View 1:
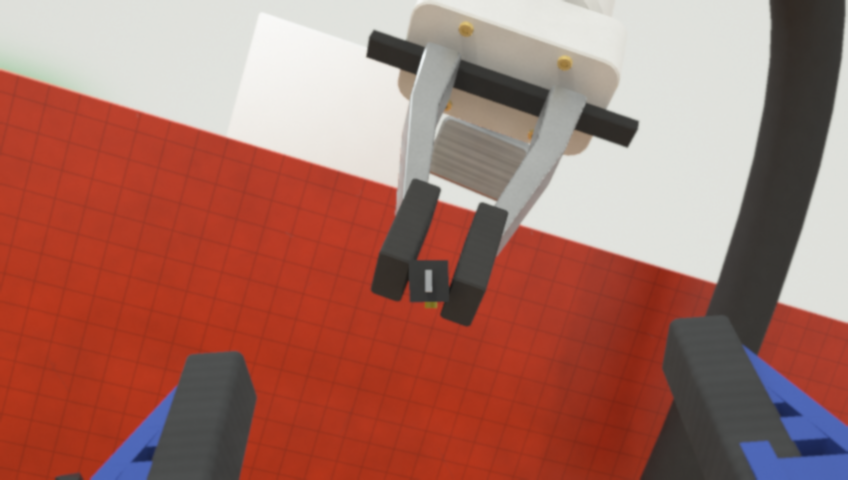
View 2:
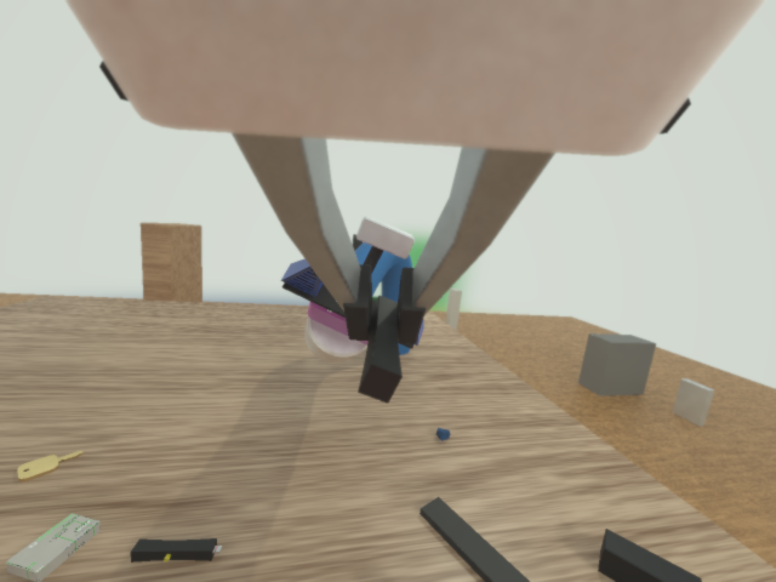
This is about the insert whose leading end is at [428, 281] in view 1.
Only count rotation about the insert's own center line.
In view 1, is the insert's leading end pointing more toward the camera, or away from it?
Toward
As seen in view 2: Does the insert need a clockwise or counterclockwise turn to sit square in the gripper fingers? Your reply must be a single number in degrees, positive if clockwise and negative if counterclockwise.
-20
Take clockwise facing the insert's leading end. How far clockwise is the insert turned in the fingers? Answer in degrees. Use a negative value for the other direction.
-20
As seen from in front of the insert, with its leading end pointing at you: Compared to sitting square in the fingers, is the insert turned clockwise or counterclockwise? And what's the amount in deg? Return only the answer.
20° counterclockwise
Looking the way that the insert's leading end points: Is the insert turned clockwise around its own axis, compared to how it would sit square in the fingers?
Yes
